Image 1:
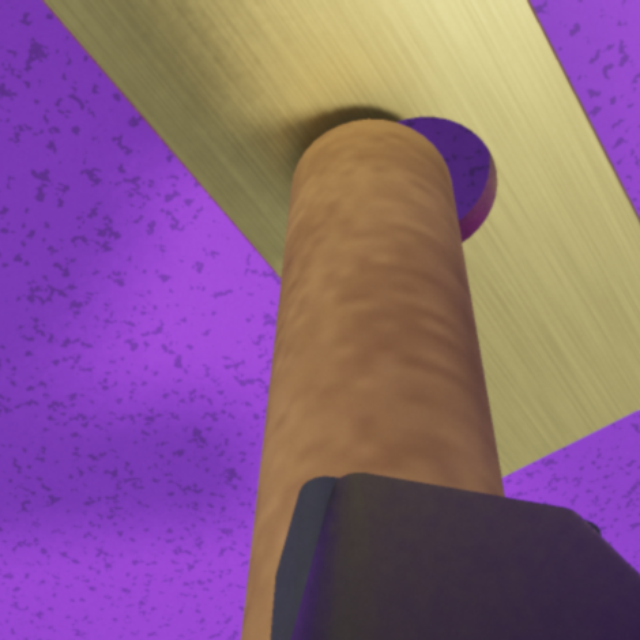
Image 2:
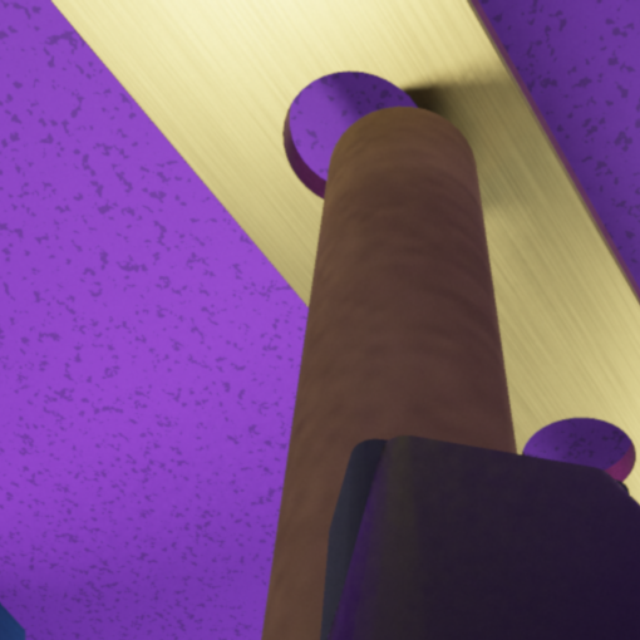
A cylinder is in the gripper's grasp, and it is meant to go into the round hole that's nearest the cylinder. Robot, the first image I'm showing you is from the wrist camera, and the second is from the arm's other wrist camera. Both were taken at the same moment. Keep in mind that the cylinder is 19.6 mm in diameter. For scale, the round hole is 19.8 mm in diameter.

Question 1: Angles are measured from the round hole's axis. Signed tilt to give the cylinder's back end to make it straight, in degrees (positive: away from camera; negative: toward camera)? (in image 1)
+1.6°

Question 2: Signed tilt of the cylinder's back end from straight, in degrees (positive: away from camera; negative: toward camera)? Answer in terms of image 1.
-1.6°

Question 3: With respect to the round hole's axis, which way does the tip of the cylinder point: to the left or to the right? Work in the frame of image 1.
Right

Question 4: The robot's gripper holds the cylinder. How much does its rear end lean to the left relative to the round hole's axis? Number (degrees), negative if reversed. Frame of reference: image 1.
4.2

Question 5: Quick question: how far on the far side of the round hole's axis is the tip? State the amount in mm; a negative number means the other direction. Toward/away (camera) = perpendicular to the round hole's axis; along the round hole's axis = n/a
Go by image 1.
-4

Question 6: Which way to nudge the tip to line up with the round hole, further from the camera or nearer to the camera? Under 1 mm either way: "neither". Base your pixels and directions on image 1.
Further

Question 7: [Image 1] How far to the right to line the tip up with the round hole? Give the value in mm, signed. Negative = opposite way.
6

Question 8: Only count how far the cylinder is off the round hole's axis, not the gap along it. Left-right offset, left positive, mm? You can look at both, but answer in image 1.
6 mm
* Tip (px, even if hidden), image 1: (371, 189)
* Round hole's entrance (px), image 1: (420, 190)
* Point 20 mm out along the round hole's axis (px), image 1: (444, 275)
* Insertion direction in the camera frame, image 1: [-0.09, -0.65, 0.76]
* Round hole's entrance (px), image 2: (355, 143)
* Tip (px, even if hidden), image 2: (402, 171)
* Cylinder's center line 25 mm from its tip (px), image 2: (402, 274)
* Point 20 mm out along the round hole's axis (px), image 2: (334, 216)
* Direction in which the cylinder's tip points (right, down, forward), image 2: [-0.01, -0.64, 0.77]
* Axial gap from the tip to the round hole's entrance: 3 mm
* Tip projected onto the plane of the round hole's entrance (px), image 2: (404, 160)
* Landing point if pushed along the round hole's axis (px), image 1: (369, 177)
